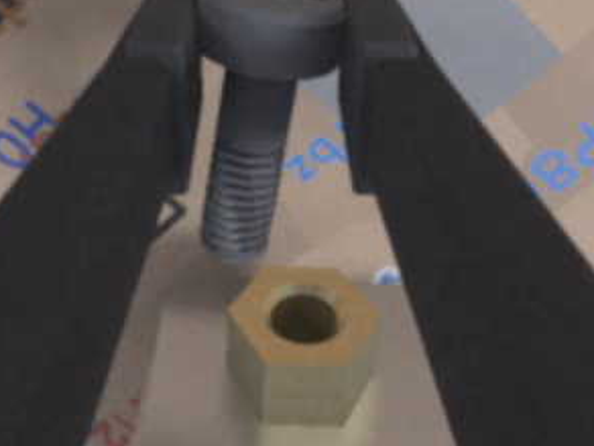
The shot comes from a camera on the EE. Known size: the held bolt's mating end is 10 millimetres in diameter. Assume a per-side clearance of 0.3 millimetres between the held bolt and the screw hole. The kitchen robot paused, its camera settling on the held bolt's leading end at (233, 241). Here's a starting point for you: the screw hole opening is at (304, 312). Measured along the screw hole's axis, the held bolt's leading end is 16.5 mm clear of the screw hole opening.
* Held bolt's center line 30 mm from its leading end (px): (267, 42)
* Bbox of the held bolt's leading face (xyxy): [198, 221, 266, 264]
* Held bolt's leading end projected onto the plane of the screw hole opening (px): (230, 335)
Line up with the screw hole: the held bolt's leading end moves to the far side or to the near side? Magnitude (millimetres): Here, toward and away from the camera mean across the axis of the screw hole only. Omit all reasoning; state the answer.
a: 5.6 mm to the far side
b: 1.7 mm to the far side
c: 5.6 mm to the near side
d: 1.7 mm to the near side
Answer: a
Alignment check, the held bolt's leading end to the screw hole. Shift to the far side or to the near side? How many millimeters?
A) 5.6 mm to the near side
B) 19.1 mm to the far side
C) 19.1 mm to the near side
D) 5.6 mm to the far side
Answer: D
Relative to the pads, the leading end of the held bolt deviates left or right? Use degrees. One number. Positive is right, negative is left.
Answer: -9.1
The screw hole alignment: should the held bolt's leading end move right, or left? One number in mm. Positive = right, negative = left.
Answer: 10.9
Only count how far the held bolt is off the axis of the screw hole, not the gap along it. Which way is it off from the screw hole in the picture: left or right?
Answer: Left
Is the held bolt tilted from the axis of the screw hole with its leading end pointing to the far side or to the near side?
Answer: Near side
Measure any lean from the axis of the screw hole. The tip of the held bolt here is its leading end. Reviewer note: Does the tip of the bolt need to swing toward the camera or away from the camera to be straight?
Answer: The tip needs to swing 2.7° away from the camera.
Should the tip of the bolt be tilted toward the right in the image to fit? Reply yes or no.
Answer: yes
